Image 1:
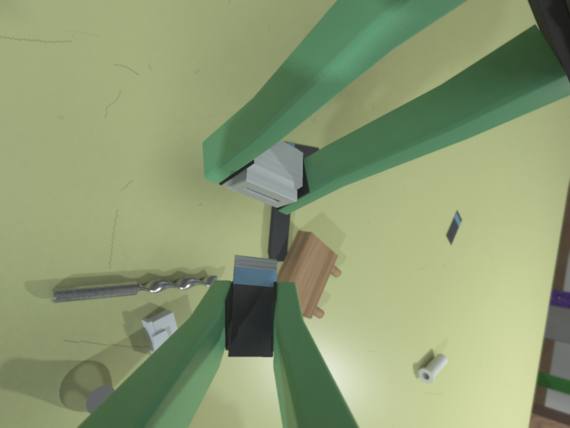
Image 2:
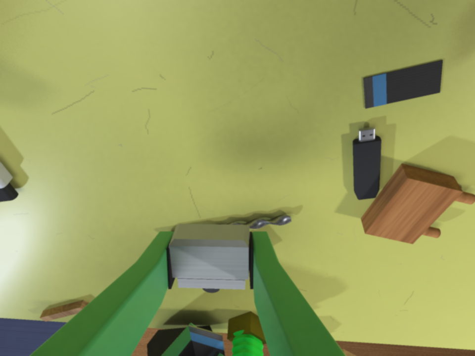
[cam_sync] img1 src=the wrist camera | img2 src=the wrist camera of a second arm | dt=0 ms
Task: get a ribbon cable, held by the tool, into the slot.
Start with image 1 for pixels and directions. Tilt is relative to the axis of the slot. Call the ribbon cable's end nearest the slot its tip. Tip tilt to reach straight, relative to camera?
5° away from the camera.
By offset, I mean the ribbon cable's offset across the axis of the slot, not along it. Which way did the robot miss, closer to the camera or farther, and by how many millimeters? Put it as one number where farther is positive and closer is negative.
-5 mm
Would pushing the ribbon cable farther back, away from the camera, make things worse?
No
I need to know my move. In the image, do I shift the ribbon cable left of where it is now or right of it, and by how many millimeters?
Right of it, 1 mm
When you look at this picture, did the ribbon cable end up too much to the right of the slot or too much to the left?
left
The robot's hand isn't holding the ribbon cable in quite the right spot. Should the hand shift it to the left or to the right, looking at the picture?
It should shift it to the right.
